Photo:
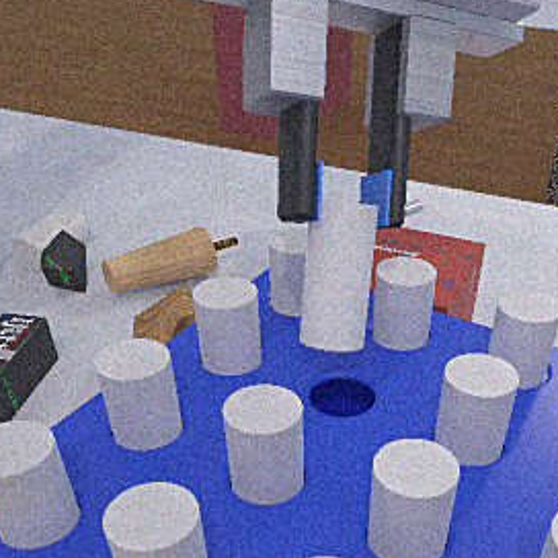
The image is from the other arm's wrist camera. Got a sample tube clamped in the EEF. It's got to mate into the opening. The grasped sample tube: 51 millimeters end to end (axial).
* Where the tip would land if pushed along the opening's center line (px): [330, 376]
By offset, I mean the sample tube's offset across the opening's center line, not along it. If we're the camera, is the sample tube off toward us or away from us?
away from us
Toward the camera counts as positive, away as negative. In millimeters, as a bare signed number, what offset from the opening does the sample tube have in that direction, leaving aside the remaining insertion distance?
-11.4
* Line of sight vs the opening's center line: 53.0°
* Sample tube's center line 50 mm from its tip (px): [344, 206]
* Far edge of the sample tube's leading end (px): [330, 340]
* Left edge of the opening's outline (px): [308, 393]
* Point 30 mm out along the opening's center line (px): [344, 326]
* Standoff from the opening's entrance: 14.2 mm
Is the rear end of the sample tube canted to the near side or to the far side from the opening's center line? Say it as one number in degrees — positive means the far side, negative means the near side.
21.6
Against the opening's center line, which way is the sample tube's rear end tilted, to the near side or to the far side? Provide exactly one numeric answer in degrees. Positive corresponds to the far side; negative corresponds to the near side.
21.6
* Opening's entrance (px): [342, 393]
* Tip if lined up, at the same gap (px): [343, 363]
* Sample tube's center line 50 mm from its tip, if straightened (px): [333, 218]
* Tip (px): [331, 345]
